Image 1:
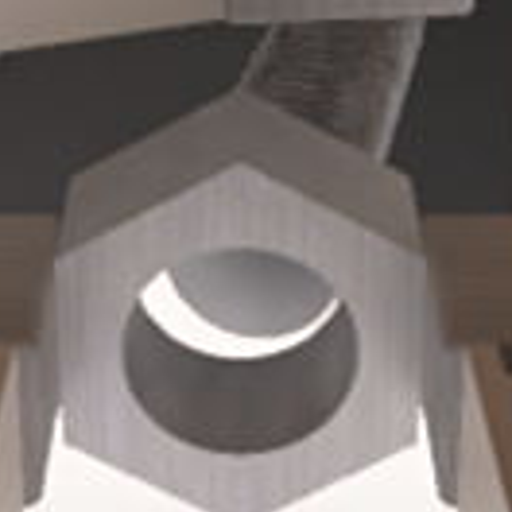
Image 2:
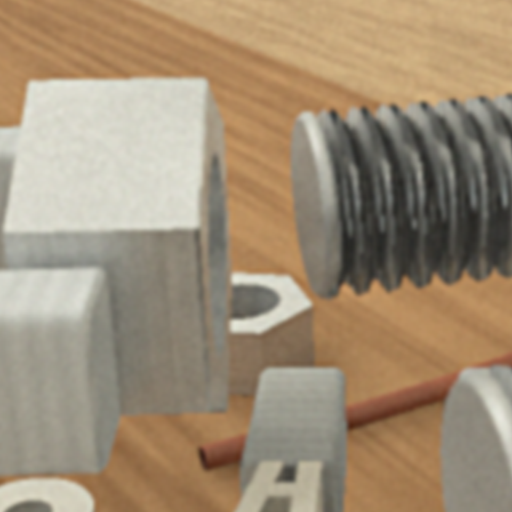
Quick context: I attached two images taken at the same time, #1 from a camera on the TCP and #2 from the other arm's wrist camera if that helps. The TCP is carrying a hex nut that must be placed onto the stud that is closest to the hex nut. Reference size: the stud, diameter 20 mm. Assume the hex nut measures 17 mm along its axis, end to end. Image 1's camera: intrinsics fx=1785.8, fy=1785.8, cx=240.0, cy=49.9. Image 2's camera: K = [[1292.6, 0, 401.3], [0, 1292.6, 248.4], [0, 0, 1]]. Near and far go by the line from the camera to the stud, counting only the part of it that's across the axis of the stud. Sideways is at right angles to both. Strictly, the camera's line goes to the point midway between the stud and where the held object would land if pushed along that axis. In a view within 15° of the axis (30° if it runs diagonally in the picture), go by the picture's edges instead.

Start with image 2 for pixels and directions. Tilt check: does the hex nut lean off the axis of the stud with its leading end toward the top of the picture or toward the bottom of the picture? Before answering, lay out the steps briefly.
Leading end at [218, 254]
10 mm back along its center line: [119, 256]
If it were straight, that would be at [118, 265]
The difference has a component of 8.3 px toward the top of the picture
At about 9.89 px/mm, that's 8.3 / 9.89 = 0.8 mm
Its rear end leans asin(0.8 / 10) = 5° that way, so its leading end points toward the bottom of the picture
Final answer: down
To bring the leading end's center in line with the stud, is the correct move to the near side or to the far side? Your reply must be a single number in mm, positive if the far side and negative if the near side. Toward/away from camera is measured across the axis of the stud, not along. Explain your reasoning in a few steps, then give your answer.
Image 2: leading end at [218, 254], stud at [307, 206]
Image 1: leading end at [240, 262], stud at [251, 259]
Let g be the gap along the axis, d the offset away from image 2's camera, and s the offset downward in image 2
s ≈ 3.9 mm
In image 2 it looks 9.5 mm out along the axis: 0.99 g + 0.16 d = 9.5
In image 1 it looks -0.9 mm across the axis (right is positive): 0.74 d - 0.67 s = -0.9
Solving: g = 9.2 mm, d = 2.3 mm
Final answer: -2.3
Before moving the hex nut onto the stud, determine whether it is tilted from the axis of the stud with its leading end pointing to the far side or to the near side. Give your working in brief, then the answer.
If it were straight, the hex nut would be seen about 85° from end-on
It's seen about 95° from end-on
Its rear end leans 95 - 85 = 10° to the far side, so its leading end points to the near side
Final answer: near side
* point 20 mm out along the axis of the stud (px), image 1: [210, 357]
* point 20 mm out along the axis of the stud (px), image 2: [107, 227]
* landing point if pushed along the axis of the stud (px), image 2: [307, 244]
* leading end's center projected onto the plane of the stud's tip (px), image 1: [258, 221]
